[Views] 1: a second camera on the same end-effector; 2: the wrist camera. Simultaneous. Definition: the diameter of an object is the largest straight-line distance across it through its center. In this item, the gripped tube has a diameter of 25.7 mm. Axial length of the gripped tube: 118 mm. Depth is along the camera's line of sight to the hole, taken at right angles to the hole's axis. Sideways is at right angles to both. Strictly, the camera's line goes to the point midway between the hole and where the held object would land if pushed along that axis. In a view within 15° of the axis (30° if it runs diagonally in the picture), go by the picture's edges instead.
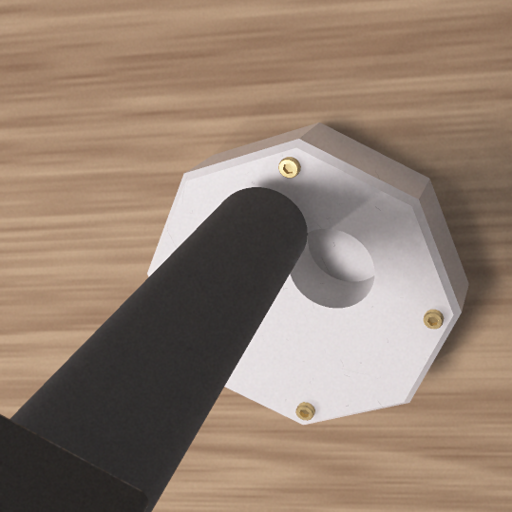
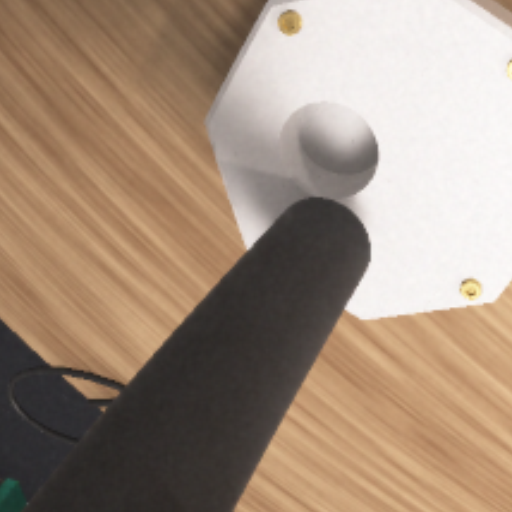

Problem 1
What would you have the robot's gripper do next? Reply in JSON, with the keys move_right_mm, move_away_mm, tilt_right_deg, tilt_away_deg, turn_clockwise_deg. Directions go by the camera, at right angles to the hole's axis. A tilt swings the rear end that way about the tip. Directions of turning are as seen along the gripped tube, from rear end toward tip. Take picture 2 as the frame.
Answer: {"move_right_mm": -10.3, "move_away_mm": -19.9, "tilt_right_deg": 6, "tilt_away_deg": 2, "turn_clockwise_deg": 0}
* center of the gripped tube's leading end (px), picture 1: (261, 230)
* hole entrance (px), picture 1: (331, 269)
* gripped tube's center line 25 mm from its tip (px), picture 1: (228, 273)
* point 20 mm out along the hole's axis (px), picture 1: (306, 305)
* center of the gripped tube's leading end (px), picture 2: (322, 245)
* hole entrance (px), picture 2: (328, 151)
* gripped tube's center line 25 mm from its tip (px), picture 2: (289, 290)
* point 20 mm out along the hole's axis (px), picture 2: (307, 184)
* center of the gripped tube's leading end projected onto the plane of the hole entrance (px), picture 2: (329, 232)
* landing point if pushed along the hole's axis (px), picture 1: (271, 219)
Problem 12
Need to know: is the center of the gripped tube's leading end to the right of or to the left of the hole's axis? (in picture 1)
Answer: left
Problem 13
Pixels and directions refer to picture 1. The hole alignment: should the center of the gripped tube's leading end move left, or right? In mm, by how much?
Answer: 22.3 mm right
